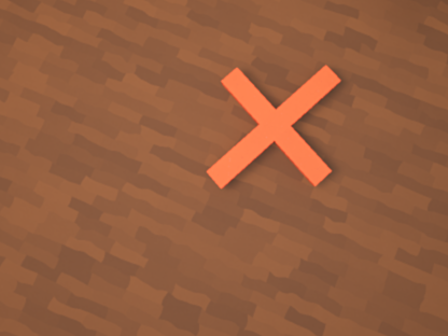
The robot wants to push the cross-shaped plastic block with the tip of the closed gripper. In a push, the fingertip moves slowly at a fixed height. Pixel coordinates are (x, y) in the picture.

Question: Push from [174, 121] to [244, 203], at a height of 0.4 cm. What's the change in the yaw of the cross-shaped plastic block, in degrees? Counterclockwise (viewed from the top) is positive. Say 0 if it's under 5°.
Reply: 34
